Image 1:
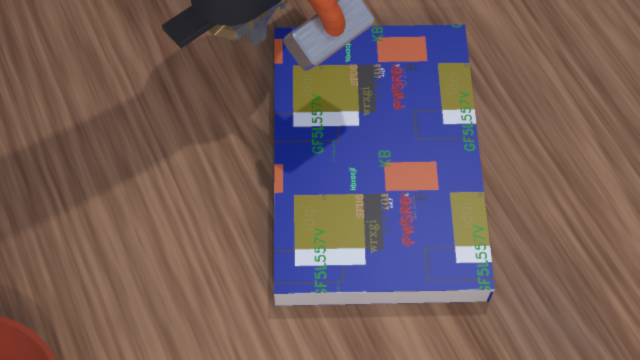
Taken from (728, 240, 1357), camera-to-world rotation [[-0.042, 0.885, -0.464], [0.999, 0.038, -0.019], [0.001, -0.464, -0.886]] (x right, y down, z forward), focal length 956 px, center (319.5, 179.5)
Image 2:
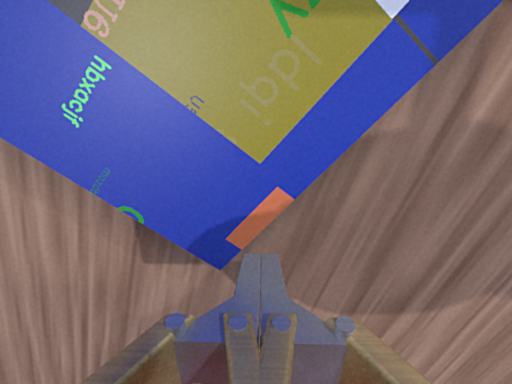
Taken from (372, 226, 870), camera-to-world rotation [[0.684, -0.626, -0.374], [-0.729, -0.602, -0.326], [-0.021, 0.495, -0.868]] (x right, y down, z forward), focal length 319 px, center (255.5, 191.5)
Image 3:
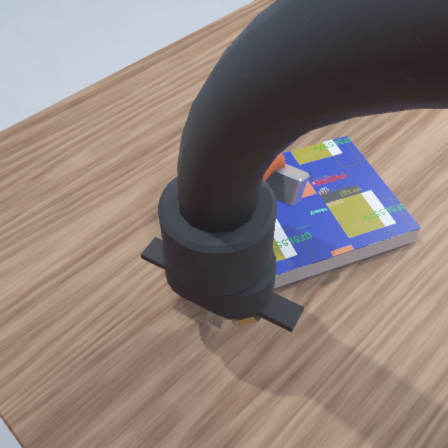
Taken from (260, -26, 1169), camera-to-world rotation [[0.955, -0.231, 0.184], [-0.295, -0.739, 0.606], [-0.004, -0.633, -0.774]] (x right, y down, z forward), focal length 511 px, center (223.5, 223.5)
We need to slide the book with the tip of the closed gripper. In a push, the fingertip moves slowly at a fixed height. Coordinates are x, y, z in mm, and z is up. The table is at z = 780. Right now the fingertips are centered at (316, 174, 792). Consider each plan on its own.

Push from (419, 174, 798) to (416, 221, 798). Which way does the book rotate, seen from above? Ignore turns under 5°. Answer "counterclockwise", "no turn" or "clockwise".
no turn

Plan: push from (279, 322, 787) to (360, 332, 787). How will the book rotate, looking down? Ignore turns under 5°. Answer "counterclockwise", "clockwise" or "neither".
clockwise

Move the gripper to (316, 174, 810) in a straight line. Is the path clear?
Yes
